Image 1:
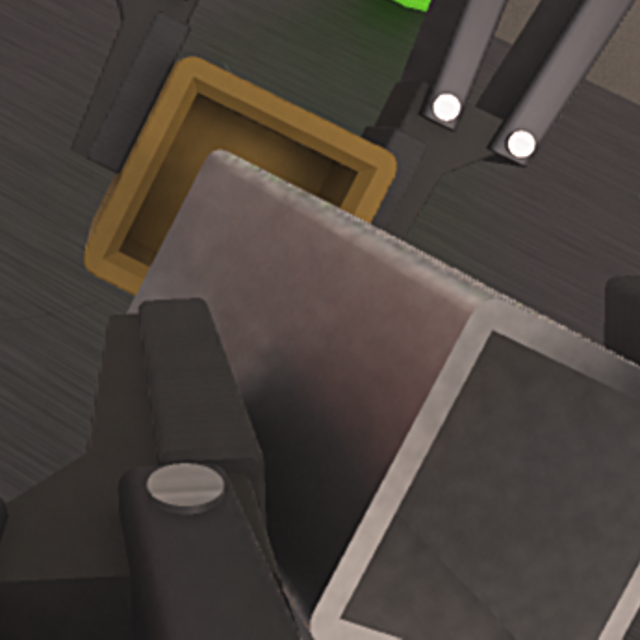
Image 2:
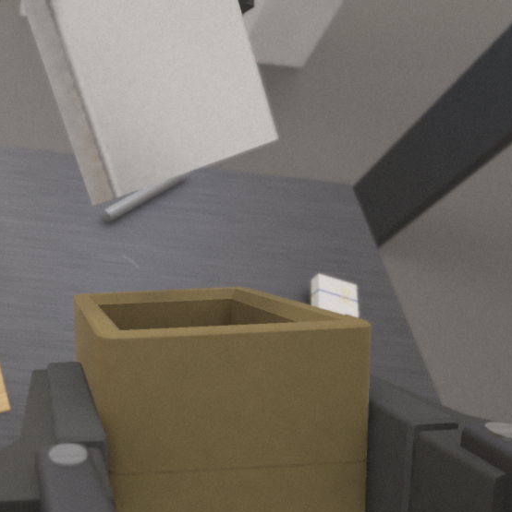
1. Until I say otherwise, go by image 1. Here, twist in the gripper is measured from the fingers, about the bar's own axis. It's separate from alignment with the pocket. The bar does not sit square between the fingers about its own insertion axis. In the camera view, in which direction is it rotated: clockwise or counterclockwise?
Clockwise

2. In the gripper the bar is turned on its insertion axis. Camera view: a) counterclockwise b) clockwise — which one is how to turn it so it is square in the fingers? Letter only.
a

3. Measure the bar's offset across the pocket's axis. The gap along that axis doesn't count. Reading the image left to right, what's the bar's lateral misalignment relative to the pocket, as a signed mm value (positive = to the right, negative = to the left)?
-1.5 mm

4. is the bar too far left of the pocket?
yes

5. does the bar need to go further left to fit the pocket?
no

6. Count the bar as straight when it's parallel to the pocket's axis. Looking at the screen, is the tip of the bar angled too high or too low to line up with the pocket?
Too high

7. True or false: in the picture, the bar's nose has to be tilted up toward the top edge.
False

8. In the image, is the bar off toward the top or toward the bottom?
Bottom

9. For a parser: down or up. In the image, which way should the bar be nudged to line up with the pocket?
up

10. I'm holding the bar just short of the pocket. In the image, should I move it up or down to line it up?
up

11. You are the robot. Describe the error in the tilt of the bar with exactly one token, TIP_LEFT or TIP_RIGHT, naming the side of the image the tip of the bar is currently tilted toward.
TIP_LEFT
